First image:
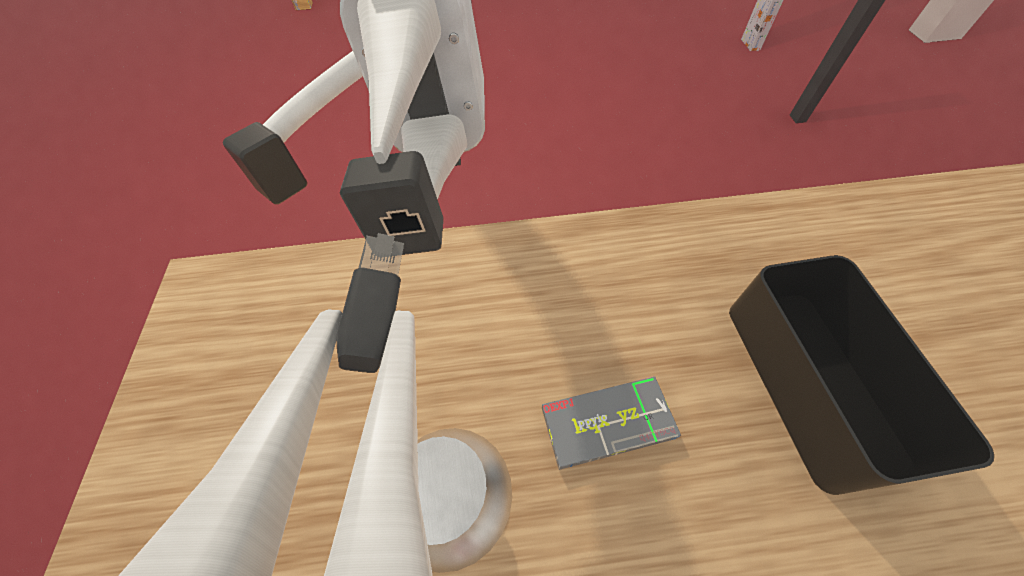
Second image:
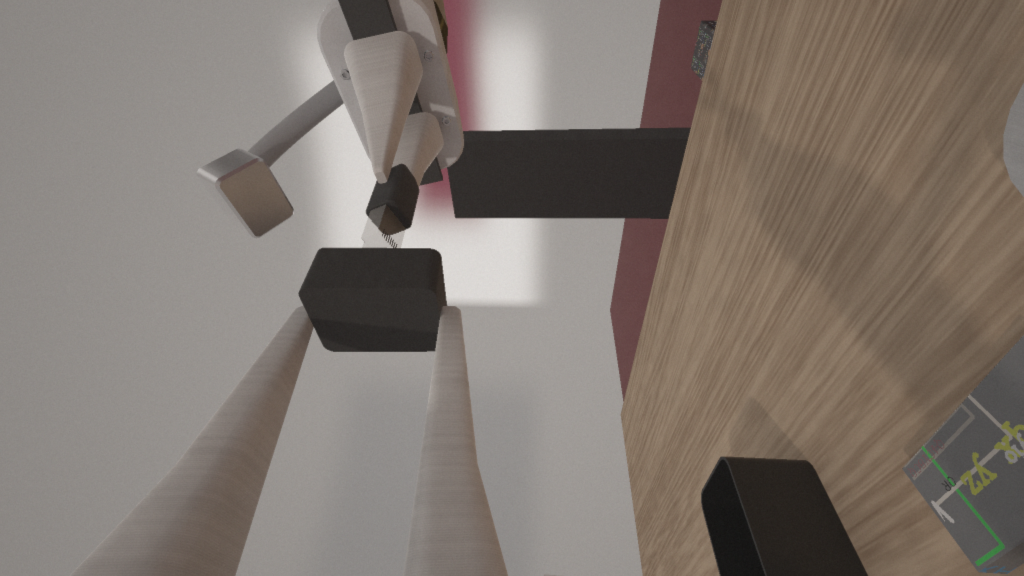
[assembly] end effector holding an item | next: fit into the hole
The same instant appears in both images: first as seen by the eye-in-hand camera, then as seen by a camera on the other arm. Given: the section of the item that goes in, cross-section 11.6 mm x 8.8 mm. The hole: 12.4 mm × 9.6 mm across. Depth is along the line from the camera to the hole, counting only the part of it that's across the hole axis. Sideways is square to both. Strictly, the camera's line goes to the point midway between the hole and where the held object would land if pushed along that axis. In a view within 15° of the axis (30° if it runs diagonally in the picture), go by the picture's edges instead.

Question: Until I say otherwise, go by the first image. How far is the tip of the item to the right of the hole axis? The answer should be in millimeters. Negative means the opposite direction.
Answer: -4.6
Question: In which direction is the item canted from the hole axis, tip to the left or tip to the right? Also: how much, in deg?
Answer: 1° right
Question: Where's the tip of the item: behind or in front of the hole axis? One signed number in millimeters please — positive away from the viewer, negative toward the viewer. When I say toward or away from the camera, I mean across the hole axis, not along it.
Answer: -4.3
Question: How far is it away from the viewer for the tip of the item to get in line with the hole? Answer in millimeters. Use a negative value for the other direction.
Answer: 4.3
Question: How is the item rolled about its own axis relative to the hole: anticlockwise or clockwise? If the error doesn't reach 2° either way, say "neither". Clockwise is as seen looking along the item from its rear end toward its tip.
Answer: clockwise
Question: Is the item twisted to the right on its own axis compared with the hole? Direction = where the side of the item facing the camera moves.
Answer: yes
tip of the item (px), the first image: (384, 245)
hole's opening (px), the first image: (402, 224)
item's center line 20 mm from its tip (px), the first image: (373, 295)
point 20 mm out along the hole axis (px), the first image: (396, 266)
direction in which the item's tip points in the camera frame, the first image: [-0.02, -0.80, 0.60]
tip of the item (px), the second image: (380, 247)
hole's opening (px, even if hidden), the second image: (391, 286)
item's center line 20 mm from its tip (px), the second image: (391, 210)
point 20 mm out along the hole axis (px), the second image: (401, 244)
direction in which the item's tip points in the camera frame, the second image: [0.02, 0.73, -0.68]
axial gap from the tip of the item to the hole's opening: 15.5 mm
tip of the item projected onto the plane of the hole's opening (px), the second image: (370, 280)
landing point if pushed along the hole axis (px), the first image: (390, 213)
